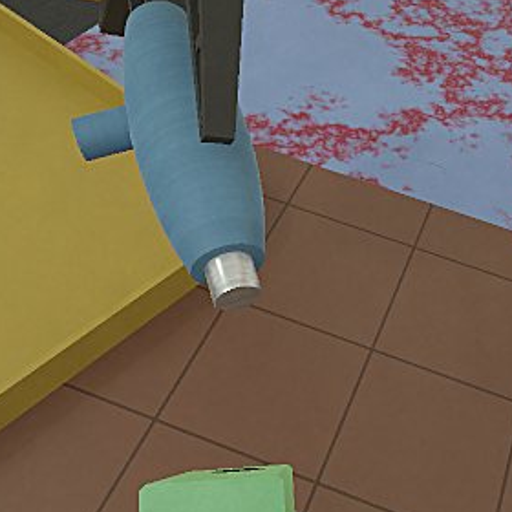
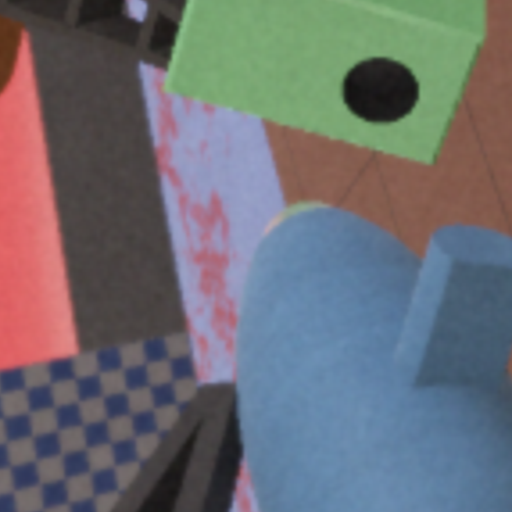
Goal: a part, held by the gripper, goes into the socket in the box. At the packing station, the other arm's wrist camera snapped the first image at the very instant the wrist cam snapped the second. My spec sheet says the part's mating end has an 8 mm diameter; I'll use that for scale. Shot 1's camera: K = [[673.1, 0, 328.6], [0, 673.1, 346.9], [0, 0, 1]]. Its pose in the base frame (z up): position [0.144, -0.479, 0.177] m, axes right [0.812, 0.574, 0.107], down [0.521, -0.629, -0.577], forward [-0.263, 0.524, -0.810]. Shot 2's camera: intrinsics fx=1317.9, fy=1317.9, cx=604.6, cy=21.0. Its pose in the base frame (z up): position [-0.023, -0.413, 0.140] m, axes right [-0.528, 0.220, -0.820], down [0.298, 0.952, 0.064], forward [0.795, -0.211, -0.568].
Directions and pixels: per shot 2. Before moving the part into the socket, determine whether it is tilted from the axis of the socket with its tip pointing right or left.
left
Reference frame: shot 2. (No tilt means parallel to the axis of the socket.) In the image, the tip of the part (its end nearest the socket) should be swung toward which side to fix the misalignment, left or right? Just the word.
right
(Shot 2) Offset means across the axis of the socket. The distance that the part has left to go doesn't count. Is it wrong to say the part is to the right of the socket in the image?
Yes
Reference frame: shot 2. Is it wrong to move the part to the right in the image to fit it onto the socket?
No
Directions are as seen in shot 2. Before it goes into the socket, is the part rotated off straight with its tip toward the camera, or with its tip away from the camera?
It's rotated with its tip away from the camera.
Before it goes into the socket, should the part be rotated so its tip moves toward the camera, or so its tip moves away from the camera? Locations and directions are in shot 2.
It should be rotated so its tip moves toward the camera.
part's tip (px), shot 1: [238, 298]
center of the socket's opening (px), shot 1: [238, 470]
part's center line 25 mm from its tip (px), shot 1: [201, 174]
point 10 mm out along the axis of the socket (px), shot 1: [235, 408]
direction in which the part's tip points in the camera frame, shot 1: [0.30, 0.89, -0.35]
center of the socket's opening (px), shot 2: [380, 90]
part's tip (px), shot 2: [304, 237]
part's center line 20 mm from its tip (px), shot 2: [350, 347]
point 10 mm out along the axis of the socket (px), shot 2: [374, 138]
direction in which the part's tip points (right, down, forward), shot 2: [-0.39, -0.32, 0.87]
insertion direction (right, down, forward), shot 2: [-0.08, -0.47, 0.88]
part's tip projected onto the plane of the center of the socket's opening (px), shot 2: [332, 92]
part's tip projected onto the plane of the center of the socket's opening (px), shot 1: [247, 470]
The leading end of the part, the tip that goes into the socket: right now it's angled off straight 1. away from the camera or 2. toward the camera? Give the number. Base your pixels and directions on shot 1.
2
